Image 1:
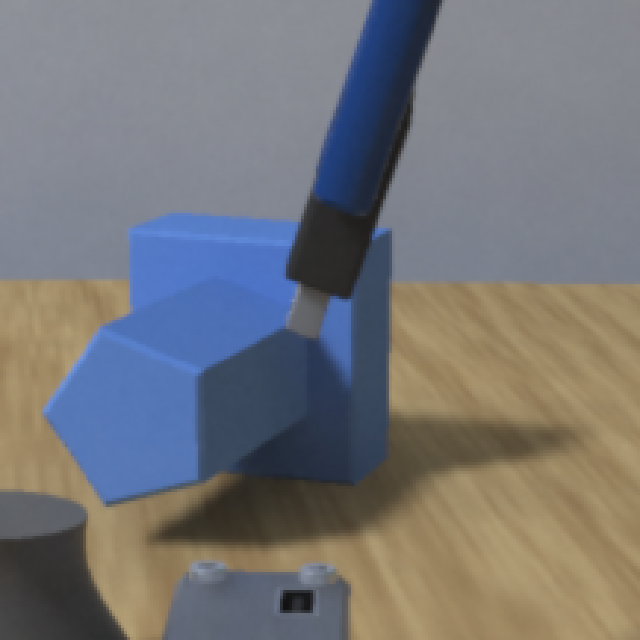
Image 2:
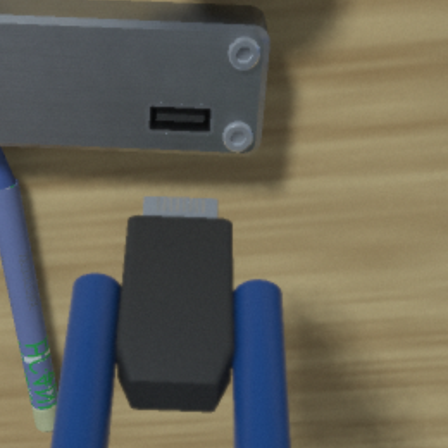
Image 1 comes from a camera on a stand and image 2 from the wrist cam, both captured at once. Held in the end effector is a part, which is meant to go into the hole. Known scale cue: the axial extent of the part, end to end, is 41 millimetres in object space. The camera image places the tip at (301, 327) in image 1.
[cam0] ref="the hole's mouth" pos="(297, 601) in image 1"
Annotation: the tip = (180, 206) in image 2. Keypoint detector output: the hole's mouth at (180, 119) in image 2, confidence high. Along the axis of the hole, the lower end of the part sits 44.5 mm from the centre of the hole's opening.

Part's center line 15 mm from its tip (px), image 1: (333, 236)
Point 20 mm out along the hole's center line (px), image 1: (297, 482)
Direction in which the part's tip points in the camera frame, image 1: [-0.36, 0.87, 0.33]
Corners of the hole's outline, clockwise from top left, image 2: (149, 106), (211, 108), (209, 132), (149, 129)
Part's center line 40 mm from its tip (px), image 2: (173, 389)
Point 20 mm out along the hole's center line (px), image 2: (177, 152)
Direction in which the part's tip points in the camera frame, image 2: [0.04, -0.78, 0.62]
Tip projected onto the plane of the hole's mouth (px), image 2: (186, 121)
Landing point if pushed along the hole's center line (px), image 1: (300, 599)
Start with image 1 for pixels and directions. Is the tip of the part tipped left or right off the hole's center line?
Left
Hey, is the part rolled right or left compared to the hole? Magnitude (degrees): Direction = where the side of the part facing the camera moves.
0°
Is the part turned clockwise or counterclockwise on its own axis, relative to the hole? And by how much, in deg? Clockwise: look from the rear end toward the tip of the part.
0°
